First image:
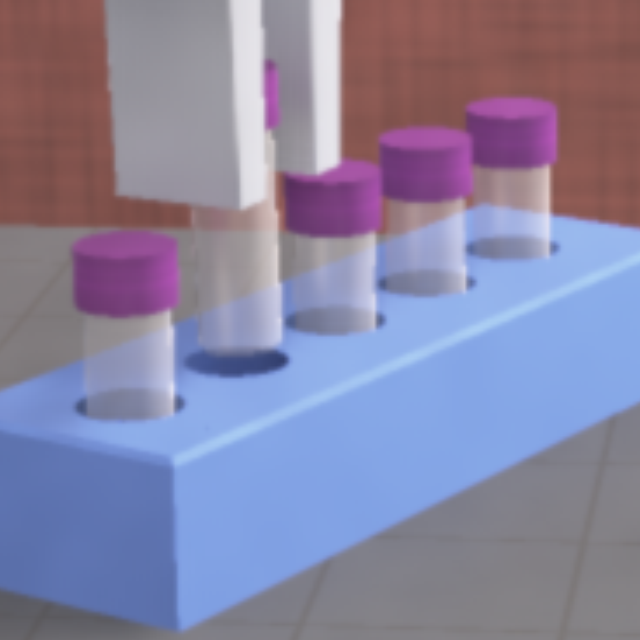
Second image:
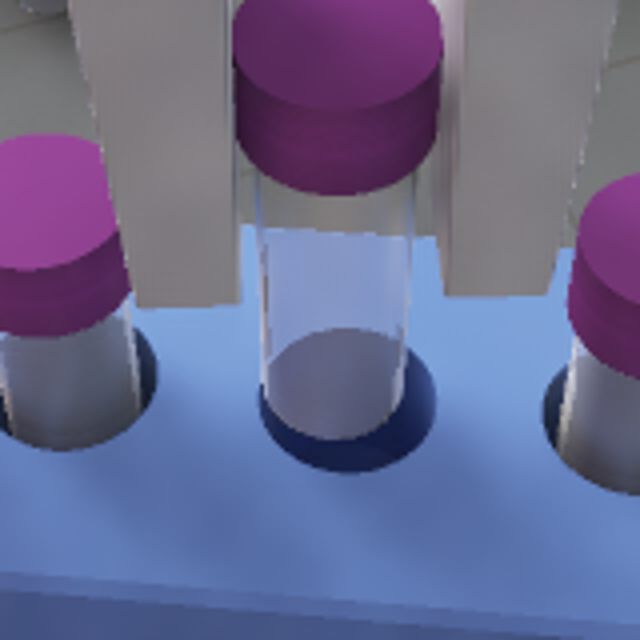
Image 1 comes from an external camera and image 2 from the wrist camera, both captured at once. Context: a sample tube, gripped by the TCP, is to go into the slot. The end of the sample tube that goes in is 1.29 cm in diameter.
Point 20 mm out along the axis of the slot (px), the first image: [233, 235]
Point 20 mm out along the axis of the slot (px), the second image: [350, 256]
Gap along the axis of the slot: 0.2 cm
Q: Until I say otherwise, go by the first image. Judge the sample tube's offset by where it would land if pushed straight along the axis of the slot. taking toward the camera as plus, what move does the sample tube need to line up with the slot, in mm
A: +1 mm
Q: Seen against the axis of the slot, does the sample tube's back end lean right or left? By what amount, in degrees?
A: 1 degree left
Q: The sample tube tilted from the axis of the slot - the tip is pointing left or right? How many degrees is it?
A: 1 degree right
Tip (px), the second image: [333, 385]
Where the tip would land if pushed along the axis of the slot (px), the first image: [240, 358]
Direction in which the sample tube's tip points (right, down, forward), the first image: [0.03, 0.97, 0.25]
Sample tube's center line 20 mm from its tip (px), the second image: [334, 246]
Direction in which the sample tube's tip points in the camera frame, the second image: [0.02, 0.66, 0.75]
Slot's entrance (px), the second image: [347, 398]
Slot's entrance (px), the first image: [236, 361]
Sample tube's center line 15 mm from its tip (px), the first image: [235, 252]
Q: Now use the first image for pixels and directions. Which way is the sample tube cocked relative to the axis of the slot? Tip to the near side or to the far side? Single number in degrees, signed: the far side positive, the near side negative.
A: -1
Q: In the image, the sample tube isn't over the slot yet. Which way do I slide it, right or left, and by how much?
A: Left, 1 mm
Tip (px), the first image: [240, 346]
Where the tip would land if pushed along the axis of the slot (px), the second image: [333, 398]
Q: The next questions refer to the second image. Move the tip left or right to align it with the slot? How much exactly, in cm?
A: 0.1 cm right
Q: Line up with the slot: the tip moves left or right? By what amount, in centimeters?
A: 0.1 cm right
